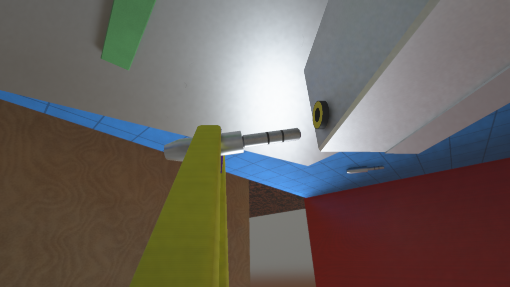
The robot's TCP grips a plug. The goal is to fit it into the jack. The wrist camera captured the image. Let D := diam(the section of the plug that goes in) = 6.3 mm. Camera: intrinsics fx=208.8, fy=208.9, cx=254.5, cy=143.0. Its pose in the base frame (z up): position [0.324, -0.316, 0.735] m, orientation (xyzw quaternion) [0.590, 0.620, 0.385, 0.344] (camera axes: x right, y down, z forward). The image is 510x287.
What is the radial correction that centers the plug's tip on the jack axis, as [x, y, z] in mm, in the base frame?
[-14.3, 0.0, -1.6]

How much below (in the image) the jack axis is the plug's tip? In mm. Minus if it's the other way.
9.1

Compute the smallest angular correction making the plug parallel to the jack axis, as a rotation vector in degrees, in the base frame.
[9, 0, -1]

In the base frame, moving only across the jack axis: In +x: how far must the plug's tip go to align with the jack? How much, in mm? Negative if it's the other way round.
-14.3

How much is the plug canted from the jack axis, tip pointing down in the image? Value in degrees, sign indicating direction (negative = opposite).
-8

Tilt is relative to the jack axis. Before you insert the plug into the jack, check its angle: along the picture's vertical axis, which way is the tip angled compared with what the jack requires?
Up

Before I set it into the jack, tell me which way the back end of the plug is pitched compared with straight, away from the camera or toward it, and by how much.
Toward the camera by 4°

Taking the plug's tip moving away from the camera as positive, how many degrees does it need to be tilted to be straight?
-4°

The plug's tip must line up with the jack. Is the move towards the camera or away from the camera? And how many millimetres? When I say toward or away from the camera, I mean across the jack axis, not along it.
towards, 11.1 mm

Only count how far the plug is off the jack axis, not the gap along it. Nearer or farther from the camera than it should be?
farther
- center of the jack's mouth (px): (317, 115)
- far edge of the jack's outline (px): (314, 115)
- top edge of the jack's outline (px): (317, 107)
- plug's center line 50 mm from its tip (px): (201, 147)
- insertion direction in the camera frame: [1.00, 0.01, 0.07]
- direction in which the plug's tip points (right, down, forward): [0.98, -0.14, 0.12]
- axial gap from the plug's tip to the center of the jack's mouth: 4.9 mm
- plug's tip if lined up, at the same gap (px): (306, 114)
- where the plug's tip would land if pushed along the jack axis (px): (308, 133)
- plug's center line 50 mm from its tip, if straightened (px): (201, 132)
